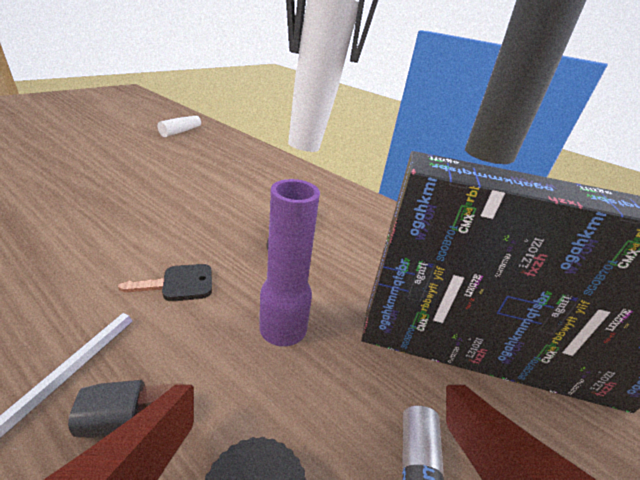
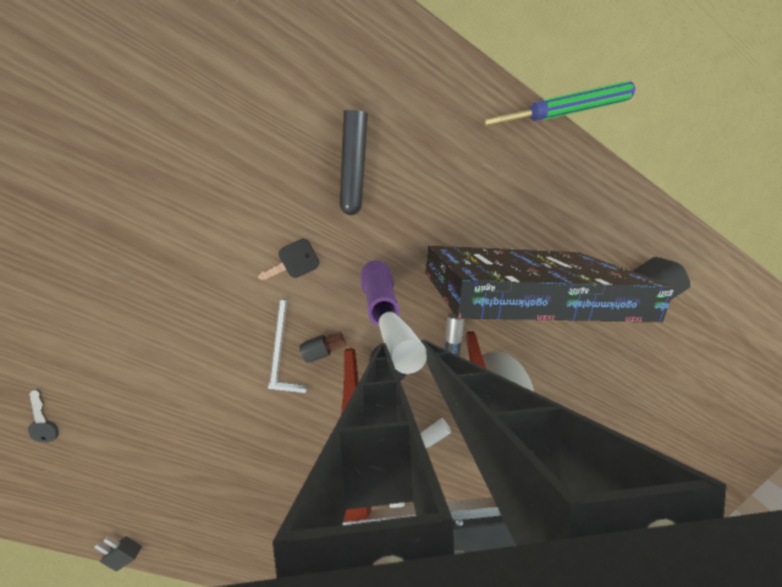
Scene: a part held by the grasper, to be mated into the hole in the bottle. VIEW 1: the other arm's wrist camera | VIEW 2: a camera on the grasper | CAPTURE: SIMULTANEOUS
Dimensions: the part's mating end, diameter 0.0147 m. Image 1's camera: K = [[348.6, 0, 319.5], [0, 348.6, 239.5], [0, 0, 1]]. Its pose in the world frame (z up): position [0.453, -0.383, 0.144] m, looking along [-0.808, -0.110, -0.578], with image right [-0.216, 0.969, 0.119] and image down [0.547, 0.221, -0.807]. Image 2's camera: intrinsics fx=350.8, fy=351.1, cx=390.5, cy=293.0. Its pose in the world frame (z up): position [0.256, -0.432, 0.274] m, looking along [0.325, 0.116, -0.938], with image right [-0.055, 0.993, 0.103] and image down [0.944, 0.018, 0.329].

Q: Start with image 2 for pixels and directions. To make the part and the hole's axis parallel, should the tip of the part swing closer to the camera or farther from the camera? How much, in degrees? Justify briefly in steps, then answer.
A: If it were straight, the part would be seen about 25° from end-on
It's seen about 22° from end-on
Its back end leans 25 - 22 = 3° closer to the camera, so its tip points farther from the camera
Answer: 3° closer

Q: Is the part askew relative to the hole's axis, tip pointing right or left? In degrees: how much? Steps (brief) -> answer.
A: Tip at (389, 322)
30 mm back along its center line: (401, 342)
If it were straight, that would be at (395, 347)
The difference has a component of 6.9 px right
At about 2.13 px/mm, that's 6.9 / 2.13 = 3.2 mm
Its back end leans asin(3.2 / 30) = 6° that way, so its tip points left
Answer: 6° left
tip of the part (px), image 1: (303, 145)
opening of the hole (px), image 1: (295, 190)
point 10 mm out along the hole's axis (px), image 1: (297, 166)
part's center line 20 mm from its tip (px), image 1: (315, 87)
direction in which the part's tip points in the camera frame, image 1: [-0.22, 0.83, 0.52]
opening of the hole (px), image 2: (384, 312)
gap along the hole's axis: 17.6 mm
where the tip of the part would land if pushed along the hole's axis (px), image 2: (386, 310)
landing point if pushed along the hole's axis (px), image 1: (299, 189)

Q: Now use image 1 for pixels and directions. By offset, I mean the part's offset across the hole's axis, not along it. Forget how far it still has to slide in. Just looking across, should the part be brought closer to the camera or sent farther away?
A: closer

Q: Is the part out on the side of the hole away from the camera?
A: Yes
